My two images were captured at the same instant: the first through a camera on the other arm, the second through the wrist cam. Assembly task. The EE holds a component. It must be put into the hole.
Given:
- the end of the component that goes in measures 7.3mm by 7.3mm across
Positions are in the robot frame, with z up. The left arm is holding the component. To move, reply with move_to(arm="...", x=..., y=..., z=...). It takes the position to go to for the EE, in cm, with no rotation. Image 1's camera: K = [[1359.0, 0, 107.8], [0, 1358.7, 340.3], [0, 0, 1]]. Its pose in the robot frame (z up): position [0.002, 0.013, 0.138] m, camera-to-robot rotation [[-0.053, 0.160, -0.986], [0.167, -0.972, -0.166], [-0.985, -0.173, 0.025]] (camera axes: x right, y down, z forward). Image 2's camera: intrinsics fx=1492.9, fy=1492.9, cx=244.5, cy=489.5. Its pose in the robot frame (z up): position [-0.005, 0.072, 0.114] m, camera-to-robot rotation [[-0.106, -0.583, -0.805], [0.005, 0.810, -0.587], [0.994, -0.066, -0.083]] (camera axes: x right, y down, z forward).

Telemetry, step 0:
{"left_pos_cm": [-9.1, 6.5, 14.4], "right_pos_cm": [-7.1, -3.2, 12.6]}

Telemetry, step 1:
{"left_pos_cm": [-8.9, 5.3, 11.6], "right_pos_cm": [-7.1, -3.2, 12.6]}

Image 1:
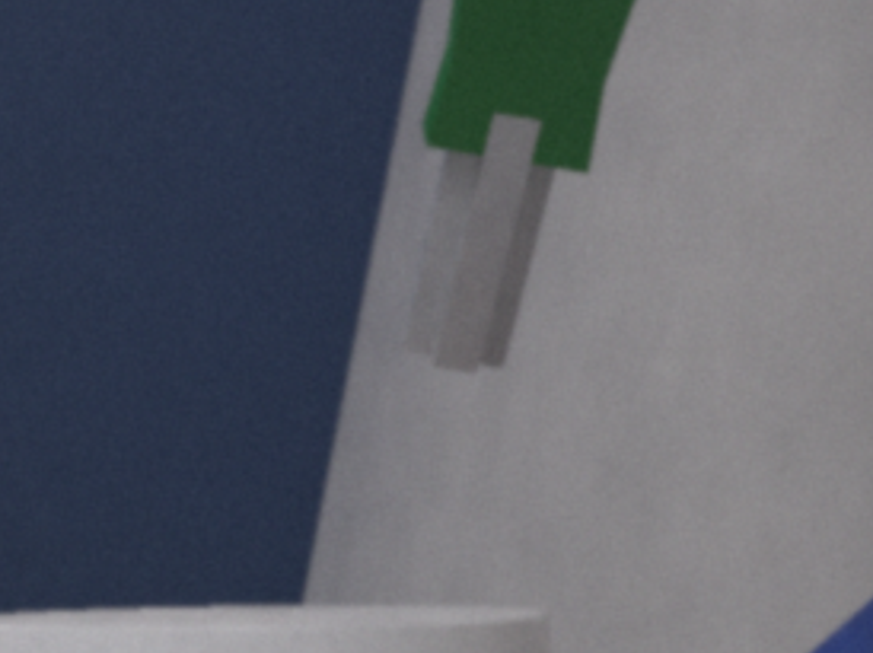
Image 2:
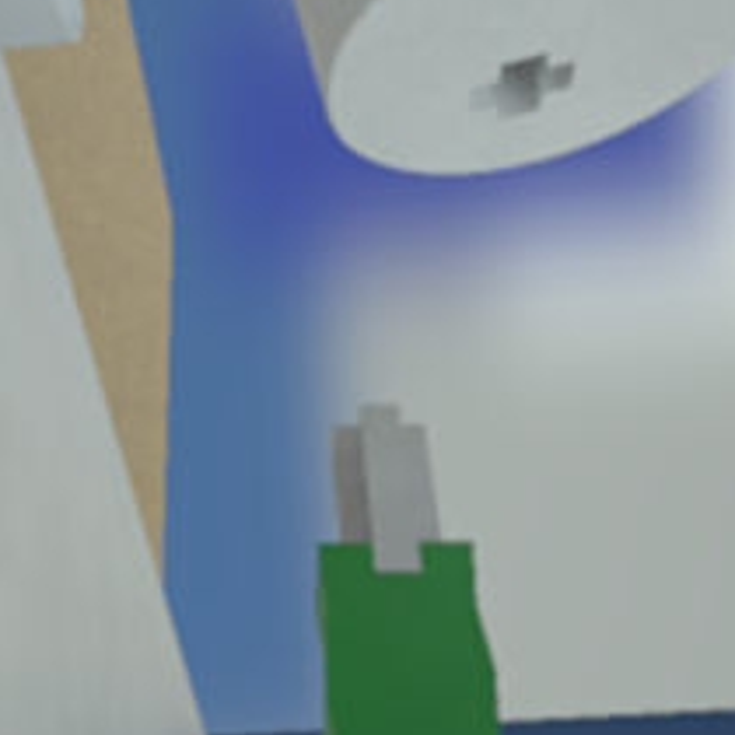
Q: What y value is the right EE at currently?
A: -3.2
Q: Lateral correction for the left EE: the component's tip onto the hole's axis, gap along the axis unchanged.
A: move_to(arm="left", x=-7.3, y=5.5, z=13.2)
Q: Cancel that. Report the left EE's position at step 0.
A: [-9.1, 6.5, 14.4]
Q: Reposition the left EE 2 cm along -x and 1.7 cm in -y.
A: move_to(arm="left", x=-10.9, y=3.6, z=11.6)
